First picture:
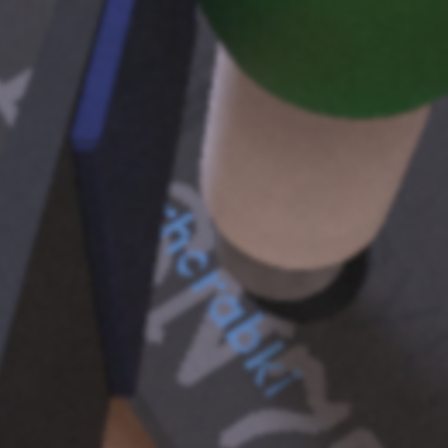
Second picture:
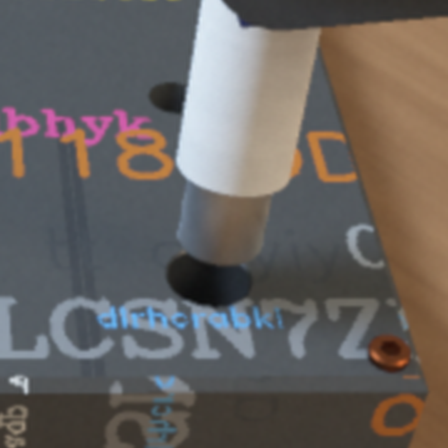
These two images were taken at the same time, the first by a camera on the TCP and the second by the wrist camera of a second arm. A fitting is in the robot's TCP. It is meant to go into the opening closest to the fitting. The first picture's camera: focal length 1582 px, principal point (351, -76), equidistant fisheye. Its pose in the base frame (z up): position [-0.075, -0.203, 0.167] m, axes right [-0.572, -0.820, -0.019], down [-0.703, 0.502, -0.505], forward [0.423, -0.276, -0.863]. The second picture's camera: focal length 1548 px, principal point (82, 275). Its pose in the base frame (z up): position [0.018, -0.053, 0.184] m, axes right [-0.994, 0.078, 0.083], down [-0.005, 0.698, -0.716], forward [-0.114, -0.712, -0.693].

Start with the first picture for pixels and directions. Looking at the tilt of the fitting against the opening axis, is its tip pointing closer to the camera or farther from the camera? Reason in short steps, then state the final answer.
Tip at (280, 238)
30 mm back along its center line: (321, 90)
If it were straight, that would be at (257, 112)
The difference has a component of 14.0 px farther from the camera
At about 11.75 px/mm, that's 14.0 / 11.75 = 1.2 mm
Its top leans asin(1.2 / 30) = 2° that way, so its tip points closer to the camera
Answer: Closer

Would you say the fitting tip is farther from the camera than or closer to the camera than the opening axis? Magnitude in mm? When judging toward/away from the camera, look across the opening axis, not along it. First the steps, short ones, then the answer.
The first picture: tip at (280, 238), opening at (302, 257)
The second picture: tip at (219, 243), opening at (208, 276)
Let g be the gap along the axis, d the offset away from the first picture's camera, and s the offset to the right in the first picture
s ≈ -1.8 mm
In the first picture it looks 2.0 mm out along the axis: 0.32 g + 0.95 d + 0.02 s = 2.0
In the second picture it looks 5.3 mm out along the axis: 0.73 g + 0.11 d + 0.68 s = 5.3
Solving: g = 9.1 mm, d = -0.9 mm
Answer: Closer, 0.9 mm
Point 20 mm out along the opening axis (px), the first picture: (292, 186)
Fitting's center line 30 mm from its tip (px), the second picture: (251, 65)
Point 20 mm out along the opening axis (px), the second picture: (227, 180)
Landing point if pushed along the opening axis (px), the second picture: (210, 285)
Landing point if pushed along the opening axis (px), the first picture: (285, 268)

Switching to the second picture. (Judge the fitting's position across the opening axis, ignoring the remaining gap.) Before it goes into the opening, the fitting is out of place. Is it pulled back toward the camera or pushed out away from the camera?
Pulled back

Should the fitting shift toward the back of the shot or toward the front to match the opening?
Toward the back

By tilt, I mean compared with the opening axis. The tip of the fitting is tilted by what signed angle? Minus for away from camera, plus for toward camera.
+10°

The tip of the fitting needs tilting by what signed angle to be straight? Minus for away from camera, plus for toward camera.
-10°
